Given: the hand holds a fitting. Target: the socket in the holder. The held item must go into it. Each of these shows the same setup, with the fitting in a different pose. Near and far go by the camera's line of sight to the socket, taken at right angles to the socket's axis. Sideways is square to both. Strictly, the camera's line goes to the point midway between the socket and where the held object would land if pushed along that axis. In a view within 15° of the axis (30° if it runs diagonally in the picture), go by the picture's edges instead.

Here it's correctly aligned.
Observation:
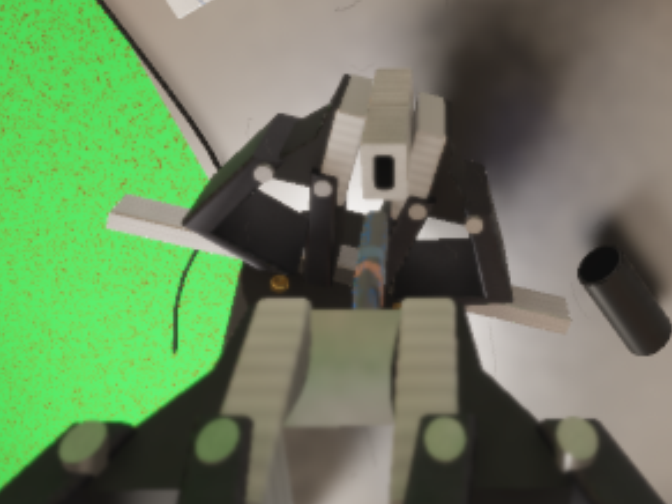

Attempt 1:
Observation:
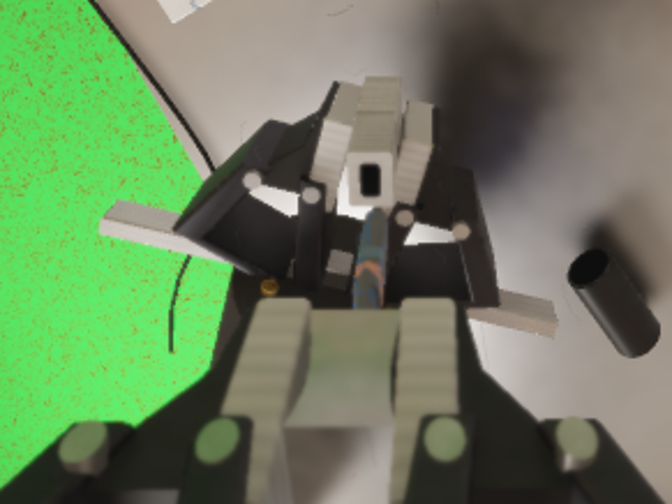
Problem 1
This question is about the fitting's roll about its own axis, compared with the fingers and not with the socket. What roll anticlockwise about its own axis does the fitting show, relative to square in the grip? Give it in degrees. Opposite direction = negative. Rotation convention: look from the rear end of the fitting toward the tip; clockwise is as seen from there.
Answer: 0.0
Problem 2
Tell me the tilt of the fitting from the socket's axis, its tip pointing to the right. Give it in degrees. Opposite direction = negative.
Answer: 0.0
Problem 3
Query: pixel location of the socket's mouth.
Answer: (370, 180)

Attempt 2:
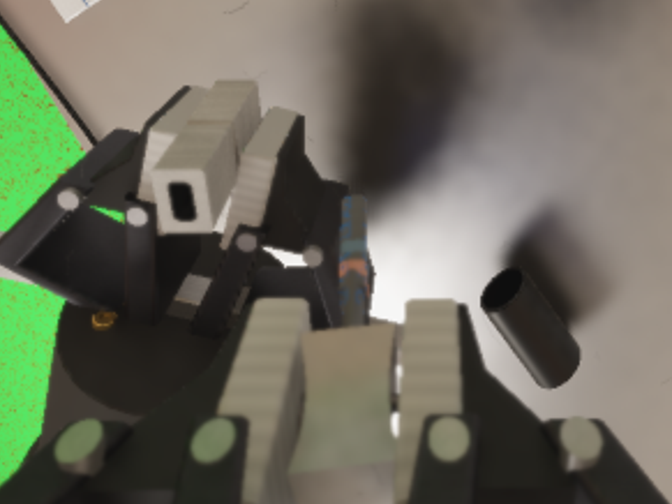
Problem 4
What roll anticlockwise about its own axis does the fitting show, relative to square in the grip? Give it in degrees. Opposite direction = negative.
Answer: -0.7
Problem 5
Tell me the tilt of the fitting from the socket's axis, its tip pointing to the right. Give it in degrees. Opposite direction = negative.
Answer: -10.3
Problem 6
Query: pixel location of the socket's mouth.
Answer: (182, 202)

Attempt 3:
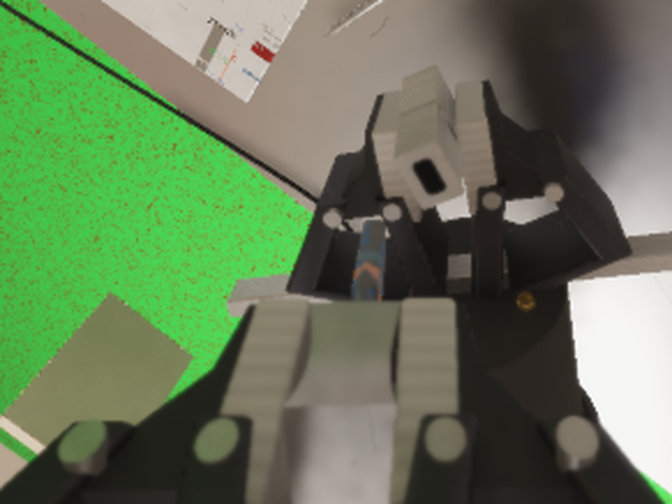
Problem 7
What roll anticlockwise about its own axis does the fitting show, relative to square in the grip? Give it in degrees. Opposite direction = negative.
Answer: 0.0
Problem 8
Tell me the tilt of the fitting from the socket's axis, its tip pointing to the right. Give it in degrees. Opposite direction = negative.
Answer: -0.2
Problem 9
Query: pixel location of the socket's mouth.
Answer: (429, 177)

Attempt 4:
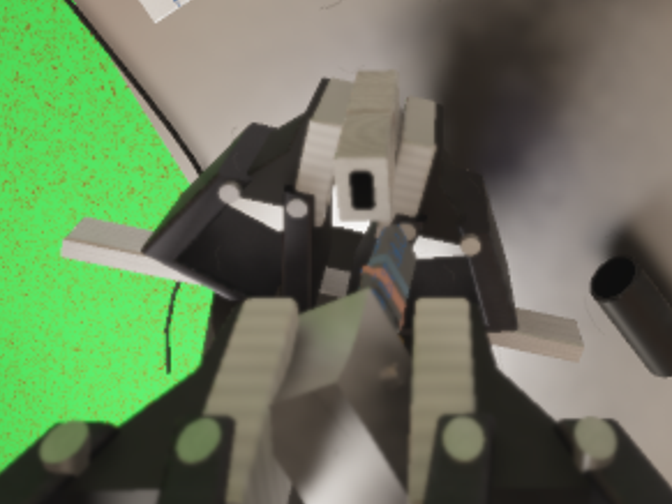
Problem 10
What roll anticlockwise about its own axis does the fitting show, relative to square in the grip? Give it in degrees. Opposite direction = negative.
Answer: 28.4
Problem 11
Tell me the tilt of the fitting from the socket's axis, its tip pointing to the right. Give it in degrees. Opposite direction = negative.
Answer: 8.9
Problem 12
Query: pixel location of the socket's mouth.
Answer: (362, 190)

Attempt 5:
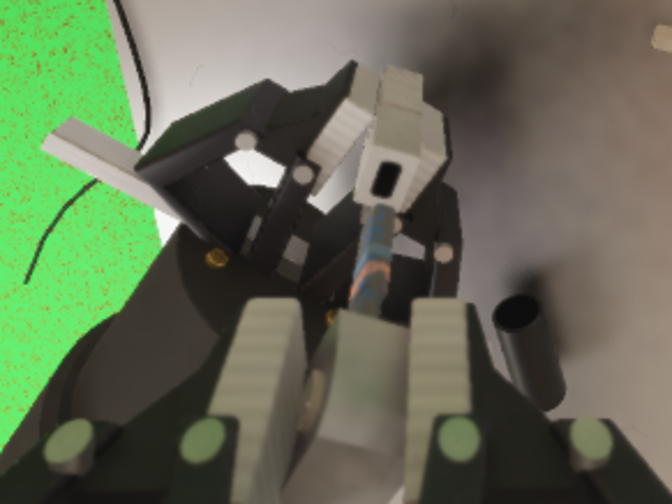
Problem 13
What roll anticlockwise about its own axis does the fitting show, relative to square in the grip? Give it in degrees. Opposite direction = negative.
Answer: -23.5
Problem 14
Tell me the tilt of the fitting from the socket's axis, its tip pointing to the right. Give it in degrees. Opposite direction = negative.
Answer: 0.5
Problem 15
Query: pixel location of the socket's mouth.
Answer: (386, 179)

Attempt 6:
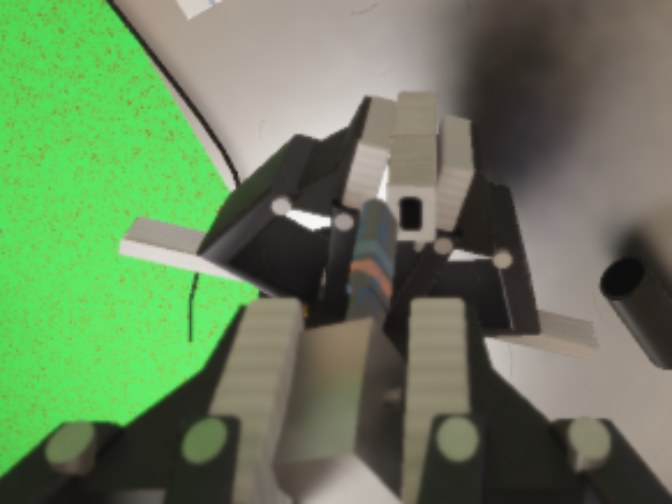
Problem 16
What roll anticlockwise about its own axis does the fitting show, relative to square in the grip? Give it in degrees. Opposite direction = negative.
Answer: 21.3
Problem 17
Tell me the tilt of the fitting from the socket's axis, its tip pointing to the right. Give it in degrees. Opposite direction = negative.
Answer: 0.9
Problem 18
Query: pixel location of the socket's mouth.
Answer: (410, 214)

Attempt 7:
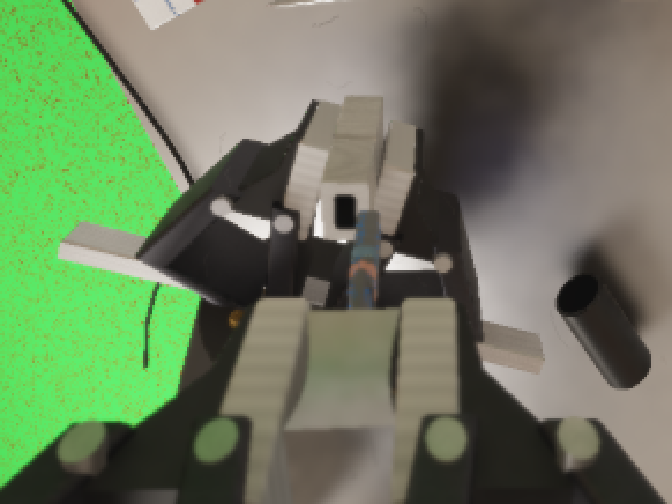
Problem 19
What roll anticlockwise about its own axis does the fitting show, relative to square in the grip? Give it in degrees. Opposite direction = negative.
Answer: -0.4
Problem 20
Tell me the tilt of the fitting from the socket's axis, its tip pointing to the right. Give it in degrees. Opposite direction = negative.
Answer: -2.1
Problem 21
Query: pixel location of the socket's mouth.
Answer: (345, 212)
